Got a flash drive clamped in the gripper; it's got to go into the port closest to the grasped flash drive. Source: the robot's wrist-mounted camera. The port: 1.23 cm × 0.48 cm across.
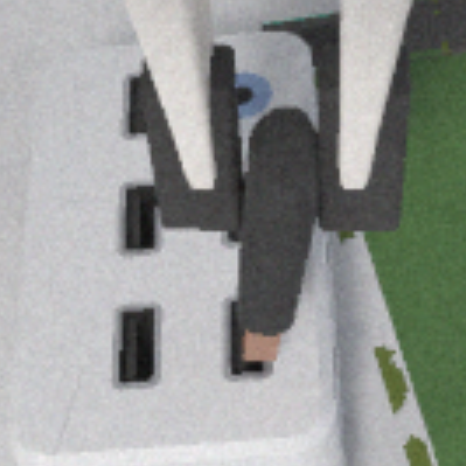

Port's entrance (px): (247, 336)
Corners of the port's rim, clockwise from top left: (229, 302), (263, 299), (265, 372), (230, 375)
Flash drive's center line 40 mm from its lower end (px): (283, 170)
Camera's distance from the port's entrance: 18.0 cm
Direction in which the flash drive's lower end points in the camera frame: [-0.04, 0.33, 0.94]
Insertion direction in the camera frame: [0.11, 0.50, 0.86]
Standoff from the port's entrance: 5 mm
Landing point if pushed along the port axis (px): (265, 342)
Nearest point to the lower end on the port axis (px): (242, 314)
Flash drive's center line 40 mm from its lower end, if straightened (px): (224, 110)
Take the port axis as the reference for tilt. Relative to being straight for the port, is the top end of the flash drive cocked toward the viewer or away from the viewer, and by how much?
Toward the viewer, 12.8°
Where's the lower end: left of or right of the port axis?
Right
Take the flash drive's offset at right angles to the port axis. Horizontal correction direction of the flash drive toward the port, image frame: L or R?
L
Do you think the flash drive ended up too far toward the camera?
Yes
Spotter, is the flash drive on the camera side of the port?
Yes
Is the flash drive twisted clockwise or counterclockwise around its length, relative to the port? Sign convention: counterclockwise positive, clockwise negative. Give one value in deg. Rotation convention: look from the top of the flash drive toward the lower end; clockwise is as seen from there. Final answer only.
-3.9
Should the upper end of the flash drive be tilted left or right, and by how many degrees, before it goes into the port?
Left, 7.1 degrees
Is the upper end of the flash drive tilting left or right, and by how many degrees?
Right, 7.1 degrees
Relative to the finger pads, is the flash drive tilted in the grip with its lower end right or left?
Left
